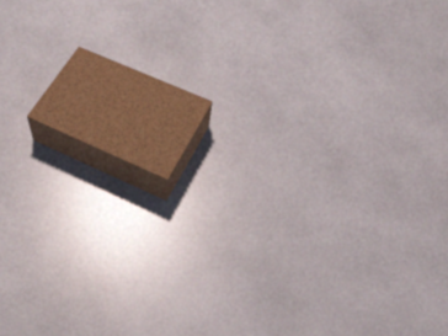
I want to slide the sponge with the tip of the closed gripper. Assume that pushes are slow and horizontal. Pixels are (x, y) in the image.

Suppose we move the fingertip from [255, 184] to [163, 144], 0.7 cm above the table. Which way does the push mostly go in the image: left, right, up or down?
left

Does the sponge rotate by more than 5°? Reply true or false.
false
